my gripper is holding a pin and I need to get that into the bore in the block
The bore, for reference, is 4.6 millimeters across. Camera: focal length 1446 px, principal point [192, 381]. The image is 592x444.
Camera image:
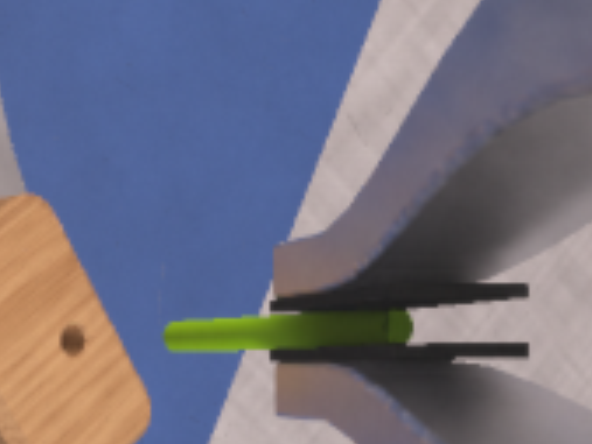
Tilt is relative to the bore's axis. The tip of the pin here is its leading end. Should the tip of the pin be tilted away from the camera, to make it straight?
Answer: No
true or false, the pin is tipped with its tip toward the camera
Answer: false
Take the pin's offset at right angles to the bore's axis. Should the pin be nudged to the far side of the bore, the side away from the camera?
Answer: No
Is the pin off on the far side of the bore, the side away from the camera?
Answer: Yes
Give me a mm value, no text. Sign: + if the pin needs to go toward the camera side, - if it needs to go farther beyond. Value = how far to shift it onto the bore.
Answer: 2
